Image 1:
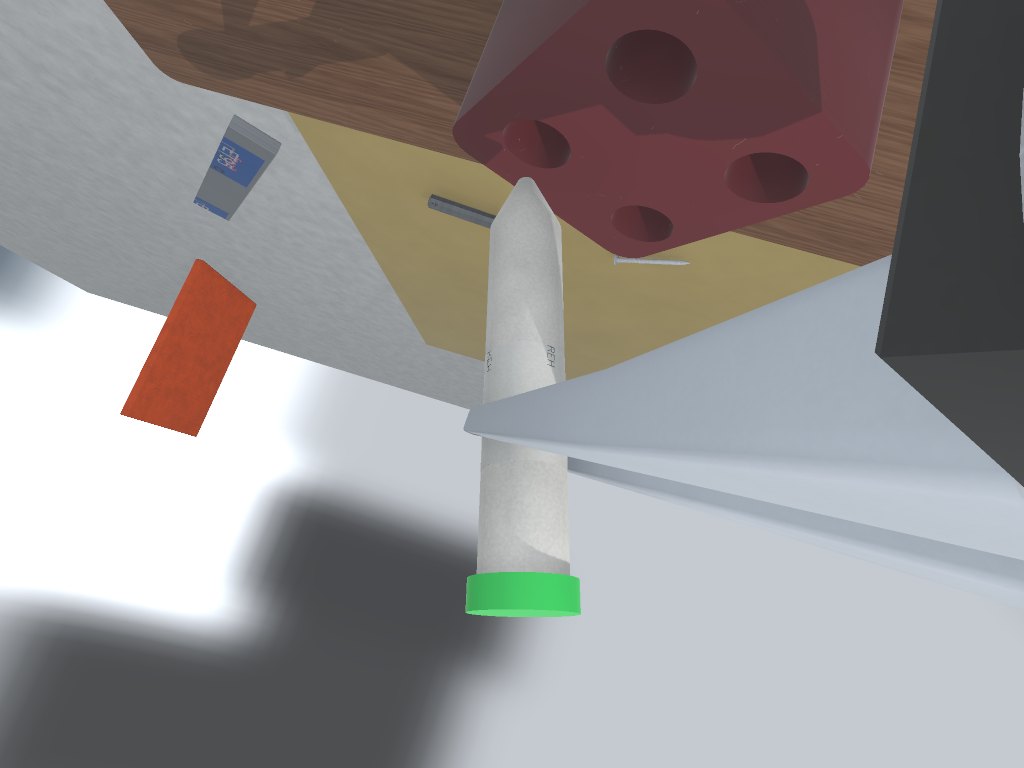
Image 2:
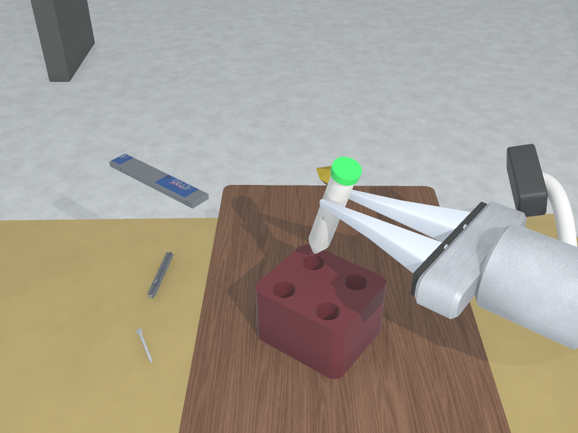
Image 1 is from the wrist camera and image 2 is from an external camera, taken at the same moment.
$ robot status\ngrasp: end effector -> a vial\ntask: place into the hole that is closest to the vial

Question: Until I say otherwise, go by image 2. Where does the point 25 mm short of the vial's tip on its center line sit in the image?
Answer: (320, 237)

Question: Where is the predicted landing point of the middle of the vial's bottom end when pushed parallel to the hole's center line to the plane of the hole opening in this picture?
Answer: (314, 263)

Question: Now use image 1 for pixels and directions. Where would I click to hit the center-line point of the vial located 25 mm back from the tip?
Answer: (525, 245)

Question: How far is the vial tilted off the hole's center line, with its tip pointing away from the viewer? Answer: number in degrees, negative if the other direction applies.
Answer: 14

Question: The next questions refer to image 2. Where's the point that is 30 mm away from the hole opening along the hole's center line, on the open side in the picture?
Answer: (314, 239)

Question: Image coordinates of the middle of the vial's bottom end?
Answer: (315, 251)

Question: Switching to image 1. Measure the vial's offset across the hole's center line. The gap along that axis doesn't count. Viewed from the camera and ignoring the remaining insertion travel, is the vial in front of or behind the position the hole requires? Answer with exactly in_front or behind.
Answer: in_front

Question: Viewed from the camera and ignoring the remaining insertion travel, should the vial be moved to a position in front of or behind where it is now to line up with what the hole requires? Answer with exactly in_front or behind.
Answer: behind

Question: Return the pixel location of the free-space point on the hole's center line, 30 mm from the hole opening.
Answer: (508, 223)

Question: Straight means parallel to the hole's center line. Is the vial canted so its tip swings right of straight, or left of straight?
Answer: Left

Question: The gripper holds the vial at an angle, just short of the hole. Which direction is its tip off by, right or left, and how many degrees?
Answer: Left, 14 degrees

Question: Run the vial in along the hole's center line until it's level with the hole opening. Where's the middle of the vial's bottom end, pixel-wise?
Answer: (540, 143)

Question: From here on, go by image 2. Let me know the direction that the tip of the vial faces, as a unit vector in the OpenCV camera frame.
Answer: [-0.17, 0.60, 0.78]

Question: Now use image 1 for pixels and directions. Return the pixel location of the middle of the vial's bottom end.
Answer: (526, 183)

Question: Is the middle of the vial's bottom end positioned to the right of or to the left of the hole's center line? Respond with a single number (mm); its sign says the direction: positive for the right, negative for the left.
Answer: 0.9

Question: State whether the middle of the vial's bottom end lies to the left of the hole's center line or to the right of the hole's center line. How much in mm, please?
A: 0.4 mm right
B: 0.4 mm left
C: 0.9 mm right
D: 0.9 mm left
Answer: C

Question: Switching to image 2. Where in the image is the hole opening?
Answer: (313, 262)

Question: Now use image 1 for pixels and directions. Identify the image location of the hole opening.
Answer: (536, 145)
